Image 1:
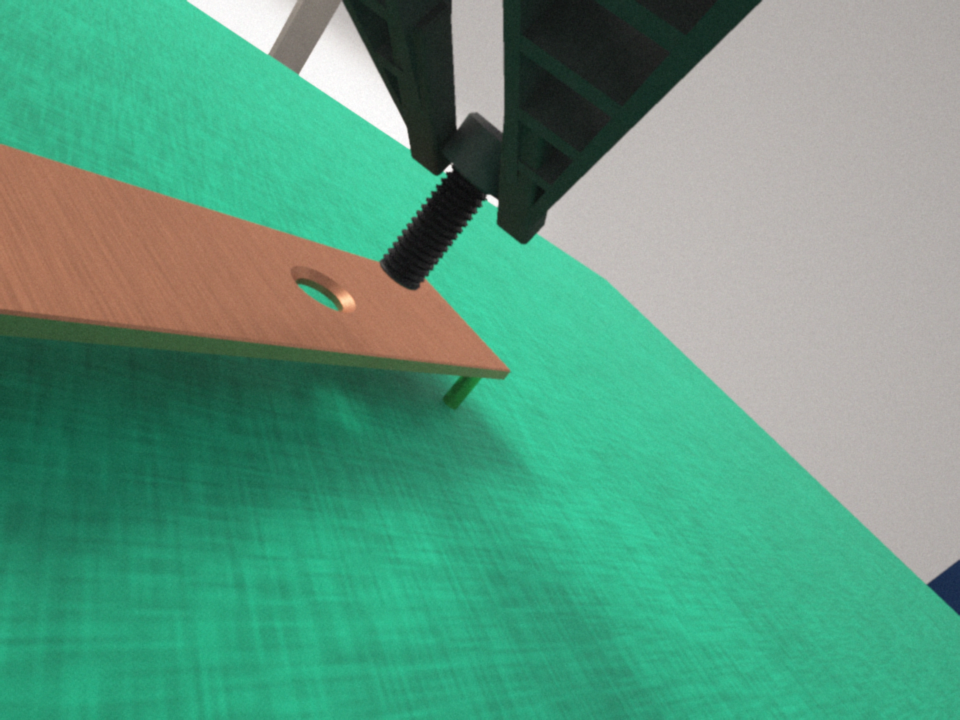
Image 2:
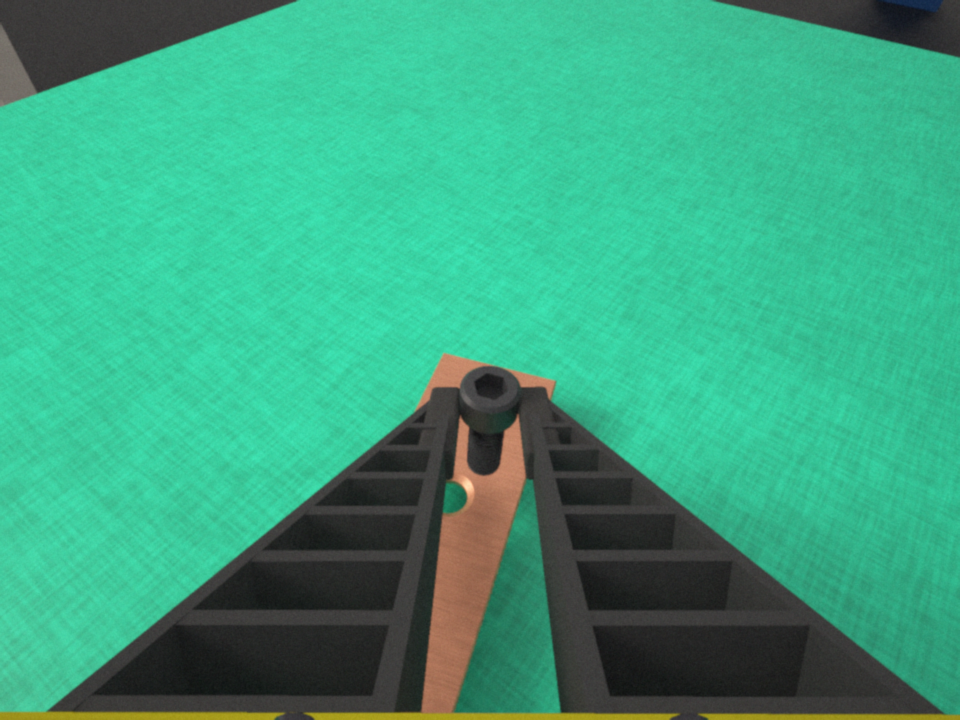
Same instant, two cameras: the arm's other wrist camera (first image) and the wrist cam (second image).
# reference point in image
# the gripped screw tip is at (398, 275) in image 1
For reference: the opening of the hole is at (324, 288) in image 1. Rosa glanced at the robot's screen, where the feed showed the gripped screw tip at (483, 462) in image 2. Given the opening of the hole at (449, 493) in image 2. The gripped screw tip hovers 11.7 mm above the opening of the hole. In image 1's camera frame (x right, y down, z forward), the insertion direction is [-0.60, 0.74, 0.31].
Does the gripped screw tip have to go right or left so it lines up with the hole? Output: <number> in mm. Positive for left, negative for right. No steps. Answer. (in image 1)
10.8
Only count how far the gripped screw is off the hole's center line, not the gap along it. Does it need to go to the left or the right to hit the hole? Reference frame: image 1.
left
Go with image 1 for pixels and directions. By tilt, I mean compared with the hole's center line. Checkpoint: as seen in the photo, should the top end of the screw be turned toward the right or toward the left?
left
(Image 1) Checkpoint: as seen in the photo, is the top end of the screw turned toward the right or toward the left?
right
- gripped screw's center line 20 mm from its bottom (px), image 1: (457, 198)
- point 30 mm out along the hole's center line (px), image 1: (404, 168)
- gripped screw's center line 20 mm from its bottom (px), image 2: (487, 421)
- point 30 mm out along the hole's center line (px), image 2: (446, 436)
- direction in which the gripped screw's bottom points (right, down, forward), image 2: [-0.05, 0.67, 0.74]
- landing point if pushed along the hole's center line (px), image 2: (482, 483)
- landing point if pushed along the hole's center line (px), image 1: (367, 319)
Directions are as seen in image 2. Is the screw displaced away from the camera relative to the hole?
Yes
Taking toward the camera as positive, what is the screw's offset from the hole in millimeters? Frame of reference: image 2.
-3.6 mm
